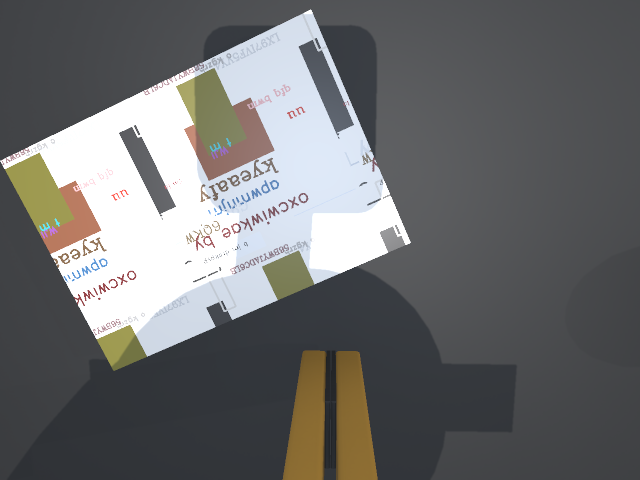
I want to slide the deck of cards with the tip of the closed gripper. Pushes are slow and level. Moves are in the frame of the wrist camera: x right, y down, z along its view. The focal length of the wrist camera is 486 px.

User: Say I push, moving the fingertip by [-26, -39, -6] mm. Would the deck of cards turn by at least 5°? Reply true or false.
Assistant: false

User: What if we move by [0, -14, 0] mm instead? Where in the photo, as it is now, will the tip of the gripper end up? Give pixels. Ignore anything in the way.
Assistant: [330, 330]

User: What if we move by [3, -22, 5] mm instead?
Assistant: [339, 304]

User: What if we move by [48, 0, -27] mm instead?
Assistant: [524, 407]

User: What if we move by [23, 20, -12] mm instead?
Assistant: [415, 459]
